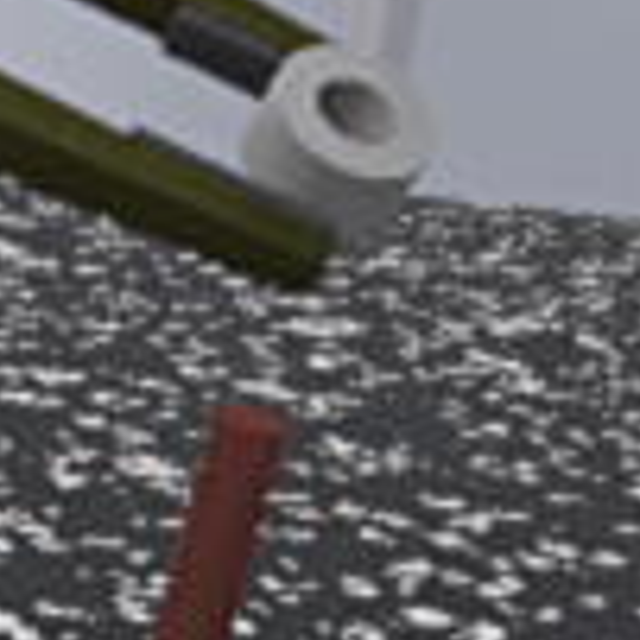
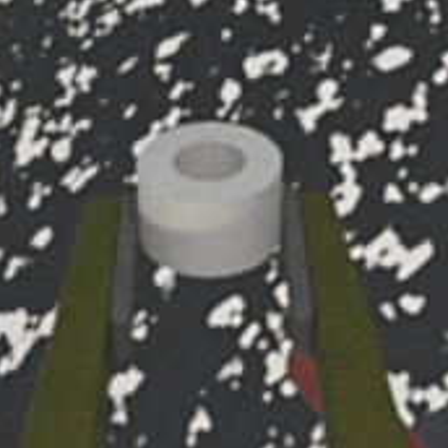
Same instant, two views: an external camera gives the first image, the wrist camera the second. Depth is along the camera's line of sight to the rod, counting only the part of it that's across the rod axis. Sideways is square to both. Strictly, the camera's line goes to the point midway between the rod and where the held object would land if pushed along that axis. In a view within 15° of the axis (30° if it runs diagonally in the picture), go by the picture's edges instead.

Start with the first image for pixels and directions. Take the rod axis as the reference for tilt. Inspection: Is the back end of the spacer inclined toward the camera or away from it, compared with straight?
The back end is inclined 30° toward the camera.
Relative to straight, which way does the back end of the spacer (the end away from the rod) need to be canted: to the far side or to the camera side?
Far side
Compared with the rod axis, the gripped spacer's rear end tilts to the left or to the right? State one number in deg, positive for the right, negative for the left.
12
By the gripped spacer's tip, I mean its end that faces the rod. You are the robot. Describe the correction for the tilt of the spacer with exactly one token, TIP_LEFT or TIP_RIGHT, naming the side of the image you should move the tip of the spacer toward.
TIP_RIGHT
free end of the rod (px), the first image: (251, 418)
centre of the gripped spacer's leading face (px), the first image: (318, 175)
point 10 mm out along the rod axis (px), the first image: (277, 325)
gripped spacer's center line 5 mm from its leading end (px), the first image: (338, 142)
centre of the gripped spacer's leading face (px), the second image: (210, 232)
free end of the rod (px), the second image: (312, 356)
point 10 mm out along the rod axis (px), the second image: (274, 310)
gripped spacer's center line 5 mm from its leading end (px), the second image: (209, 195)
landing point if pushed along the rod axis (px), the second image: (312, 356)
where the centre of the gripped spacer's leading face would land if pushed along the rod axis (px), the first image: (251, 417)
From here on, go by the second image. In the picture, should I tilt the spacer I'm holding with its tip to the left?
No
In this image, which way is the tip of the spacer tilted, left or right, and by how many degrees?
Left, 32 degrees
